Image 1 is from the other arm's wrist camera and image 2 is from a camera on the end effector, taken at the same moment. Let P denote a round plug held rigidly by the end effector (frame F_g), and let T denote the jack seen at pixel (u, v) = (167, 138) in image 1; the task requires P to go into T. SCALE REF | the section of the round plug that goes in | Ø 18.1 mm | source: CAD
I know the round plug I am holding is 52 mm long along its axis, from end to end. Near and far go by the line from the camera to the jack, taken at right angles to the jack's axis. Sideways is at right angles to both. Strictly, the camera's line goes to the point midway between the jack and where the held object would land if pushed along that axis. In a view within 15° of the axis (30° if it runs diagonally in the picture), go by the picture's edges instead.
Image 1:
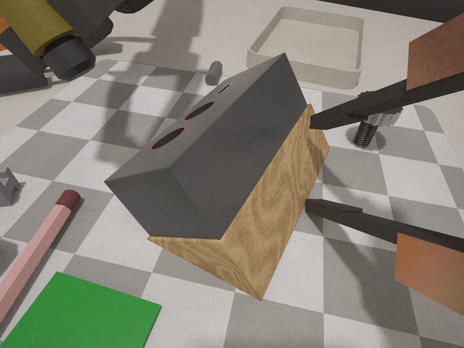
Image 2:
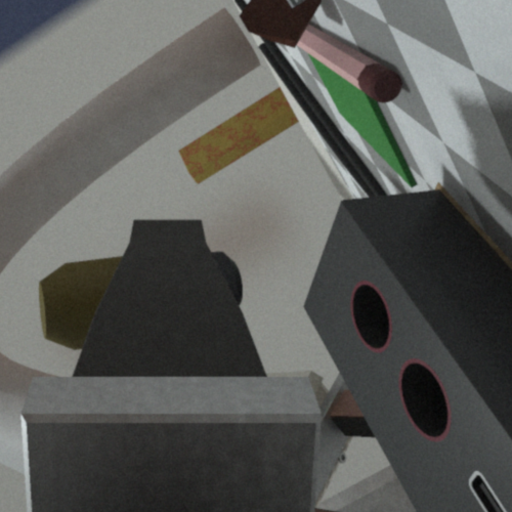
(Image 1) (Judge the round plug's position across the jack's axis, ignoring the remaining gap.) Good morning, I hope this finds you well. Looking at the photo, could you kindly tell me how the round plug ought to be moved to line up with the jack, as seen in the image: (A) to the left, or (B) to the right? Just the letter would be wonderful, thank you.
B
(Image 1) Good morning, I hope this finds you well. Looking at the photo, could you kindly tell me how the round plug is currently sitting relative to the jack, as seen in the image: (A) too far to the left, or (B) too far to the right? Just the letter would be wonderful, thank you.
A
